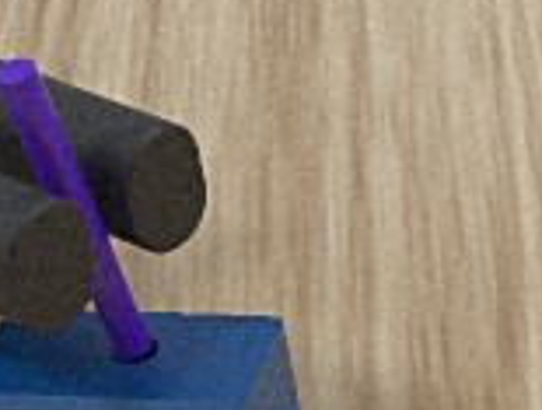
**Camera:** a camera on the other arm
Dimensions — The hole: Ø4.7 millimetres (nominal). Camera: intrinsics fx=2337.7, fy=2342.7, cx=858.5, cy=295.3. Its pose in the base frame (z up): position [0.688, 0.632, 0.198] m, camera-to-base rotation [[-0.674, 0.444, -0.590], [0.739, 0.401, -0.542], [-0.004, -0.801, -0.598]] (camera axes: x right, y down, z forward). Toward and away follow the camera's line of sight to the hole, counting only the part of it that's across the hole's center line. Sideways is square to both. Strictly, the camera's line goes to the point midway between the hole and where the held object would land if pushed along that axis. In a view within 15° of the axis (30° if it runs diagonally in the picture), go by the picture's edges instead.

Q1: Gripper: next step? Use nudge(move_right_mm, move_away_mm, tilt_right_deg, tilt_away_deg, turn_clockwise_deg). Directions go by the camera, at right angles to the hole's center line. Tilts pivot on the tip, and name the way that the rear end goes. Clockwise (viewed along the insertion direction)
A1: nudge(0.0, 0.0, 7, 5, 0)

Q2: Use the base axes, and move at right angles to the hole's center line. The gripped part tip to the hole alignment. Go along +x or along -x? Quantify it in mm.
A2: 0.0 mm

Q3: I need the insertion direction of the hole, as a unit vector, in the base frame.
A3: [0.00, 0.00, -1.00]

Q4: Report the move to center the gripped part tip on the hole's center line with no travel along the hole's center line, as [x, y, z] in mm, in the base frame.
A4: [0.0, 0.0, 0.0]

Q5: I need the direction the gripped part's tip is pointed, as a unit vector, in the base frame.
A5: [-0.15, -0.02, -0.99]
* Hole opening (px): (134, 349)
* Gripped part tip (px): (133, 346)
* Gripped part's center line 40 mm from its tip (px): (15, 72)
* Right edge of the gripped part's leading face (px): (152, 340)
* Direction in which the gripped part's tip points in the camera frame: [0.09, 0.72, 0.69]

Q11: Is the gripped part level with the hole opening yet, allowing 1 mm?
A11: Yes
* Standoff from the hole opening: 0.5 mm
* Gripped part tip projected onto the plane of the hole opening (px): (134, 349)
